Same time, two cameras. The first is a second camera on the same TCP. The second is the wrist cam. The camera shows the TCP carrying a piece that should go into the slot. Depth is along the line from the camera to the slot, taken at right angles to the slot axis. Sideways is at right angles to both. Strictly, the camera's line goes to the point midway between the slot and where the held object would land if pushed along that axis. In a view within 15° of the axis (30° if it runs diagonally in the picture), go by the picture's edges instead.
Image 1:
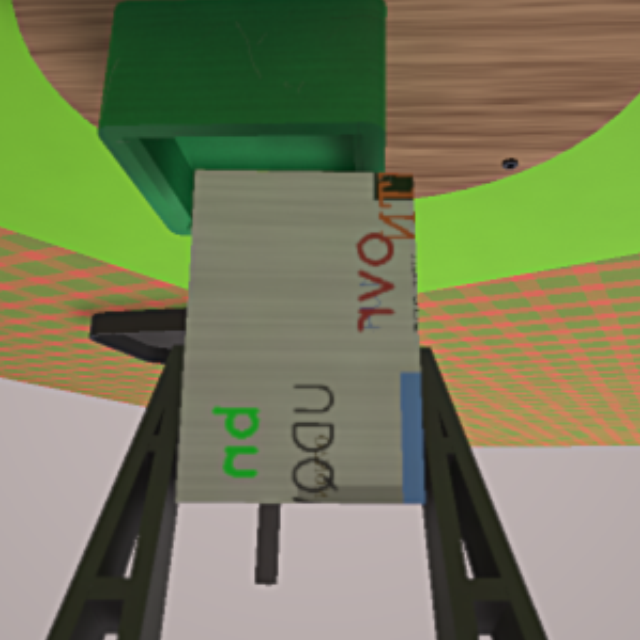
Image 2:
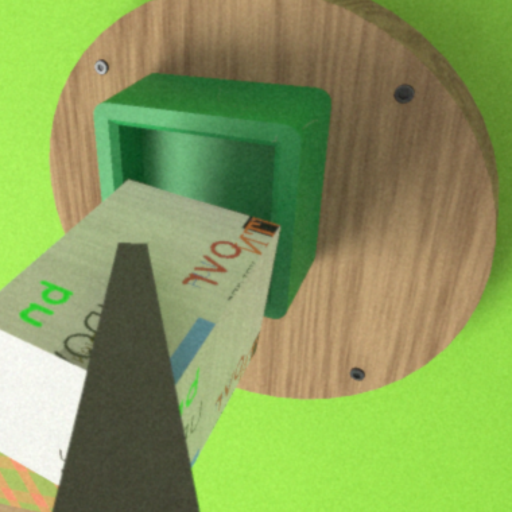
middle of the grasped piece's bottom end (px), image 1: [304, 214]
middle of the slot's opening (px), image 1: [259, 189]
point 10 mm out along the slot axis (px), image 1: [257, 229]
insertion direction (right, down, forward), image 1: [0.03, -0.96, 0.28]
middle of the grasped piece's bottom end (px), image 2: [193, 266]
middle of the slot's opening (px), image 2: [189, 212]
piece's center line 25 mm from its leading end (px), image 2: [150, 321]
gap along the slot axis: 8.5 mm
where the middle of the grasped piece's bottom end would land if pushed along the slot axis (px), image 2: [206, 250]
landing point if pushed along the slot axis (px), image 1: [305, 179]
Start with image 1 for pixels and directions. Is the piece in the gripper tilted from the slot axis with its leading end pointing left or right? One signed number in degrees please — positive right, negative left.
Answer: -2
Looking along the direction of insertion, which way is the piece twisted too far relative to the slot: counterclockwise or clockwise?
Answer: clockwise
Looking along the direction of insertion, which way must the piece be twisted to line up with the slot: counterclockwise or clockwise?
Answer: counterclockwise
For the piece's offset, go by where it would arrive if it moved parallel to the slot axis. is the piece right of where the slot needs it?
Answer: yes
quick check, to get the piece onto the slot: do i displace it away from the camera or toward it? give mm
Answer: away from the camera, 6.7 mm
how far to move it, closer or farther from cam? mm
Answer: farther, 6.7 mm
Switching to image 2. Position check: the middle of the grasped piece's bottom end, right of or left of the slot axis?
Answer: right
